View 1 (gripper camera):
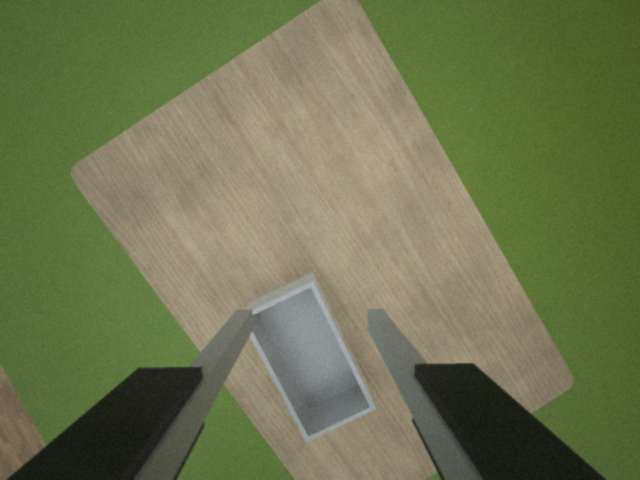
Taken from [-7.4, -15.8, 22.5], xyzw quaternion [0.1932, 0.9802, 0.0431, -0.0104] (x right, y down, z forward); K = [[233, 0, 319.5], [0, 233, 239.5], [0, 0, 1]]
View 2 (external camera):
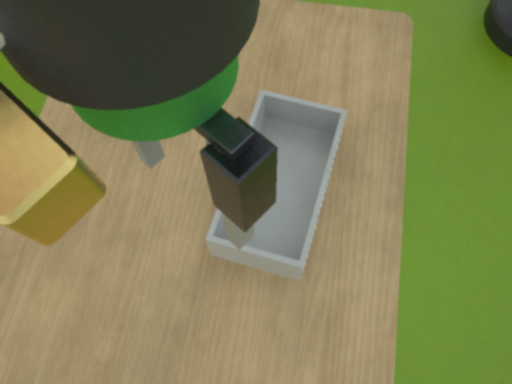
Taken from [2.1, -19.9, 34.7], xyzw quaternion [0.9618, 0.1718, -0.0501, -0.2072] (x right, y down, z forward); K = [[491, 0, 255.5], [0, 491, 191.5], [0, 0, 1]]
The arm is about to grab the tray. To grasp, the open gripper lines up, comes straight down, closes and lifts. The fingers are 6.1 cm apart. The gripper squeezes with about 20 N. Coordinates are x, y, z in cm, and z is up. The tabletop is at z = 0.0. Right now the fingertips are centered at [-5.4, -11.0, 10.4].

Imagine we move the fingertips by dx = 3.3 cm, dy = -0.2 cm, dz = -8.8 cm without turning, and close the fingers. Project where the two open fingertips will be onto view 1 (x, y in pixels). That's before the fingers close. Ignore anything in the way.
[243, 290] and [310, 290]

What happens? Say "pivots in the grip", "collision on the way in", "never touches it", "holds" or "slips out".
collision on the way in

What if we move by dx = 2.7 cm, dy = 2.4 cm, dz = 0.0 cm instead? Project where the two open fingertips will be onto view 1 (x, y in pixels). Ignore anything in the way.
[224, 378] and [337, 376]

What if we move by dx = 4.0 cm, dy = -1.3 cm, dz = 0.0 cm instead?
[172, 325] and [289, 324]
